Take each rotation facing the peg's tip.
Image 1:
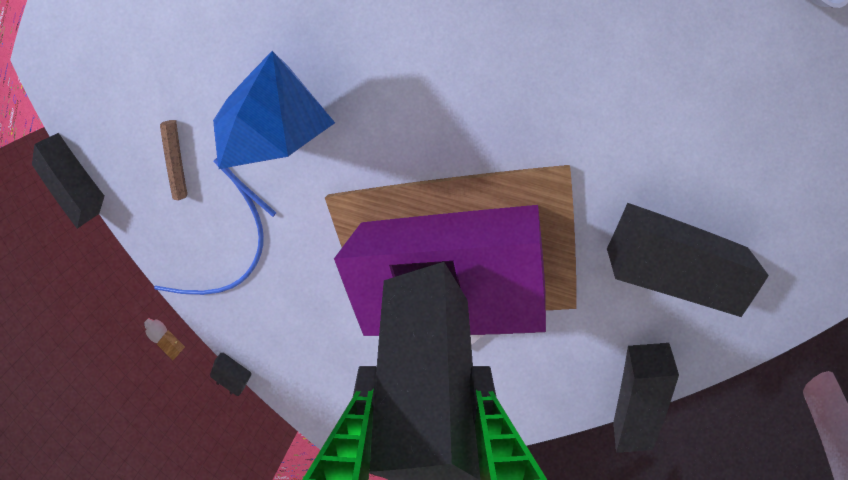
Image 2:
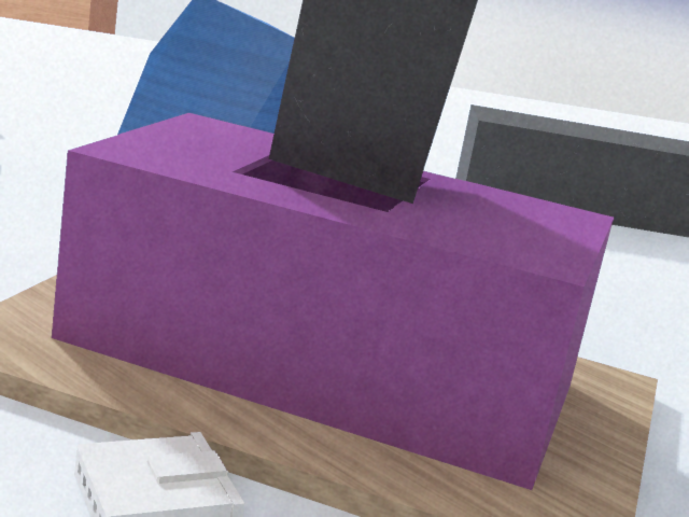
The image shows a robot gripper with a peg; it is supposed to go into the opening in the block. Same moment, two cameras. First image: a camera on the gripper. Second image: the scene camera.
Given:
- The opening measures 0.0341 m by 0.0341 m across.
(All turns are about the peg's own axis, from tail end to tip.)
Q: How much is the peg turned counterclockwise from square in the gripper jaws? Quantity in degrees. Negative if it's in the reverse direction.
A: -25
